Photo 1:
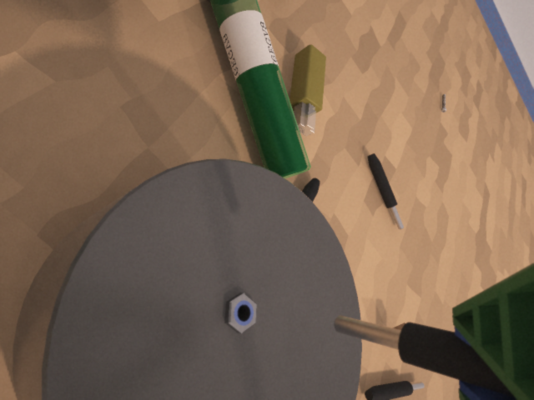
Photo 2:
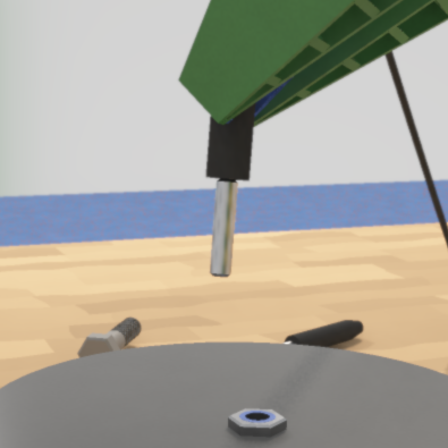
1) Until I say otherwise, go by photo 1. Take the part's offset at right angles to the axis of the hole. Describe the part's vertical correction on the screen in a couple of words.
Move it up

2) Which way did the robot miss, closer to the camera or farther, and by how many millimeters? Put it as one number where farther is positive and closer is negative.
+10 mm

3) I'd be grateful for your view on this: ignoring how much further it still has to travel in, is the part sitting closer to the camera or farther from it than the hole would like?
farther

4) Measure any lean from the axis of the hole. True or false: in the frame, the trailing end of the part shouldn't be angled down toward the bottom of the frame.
True

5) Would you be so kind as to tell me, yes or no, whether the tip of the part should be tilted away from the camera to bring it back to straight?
Yes

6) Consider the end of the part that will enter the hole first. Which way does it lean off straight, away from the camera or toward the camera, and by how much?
Toward the camera, 3°

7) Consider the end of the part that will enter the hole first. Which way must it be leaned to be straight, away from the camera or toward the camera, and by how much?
Away from the camera, 3°
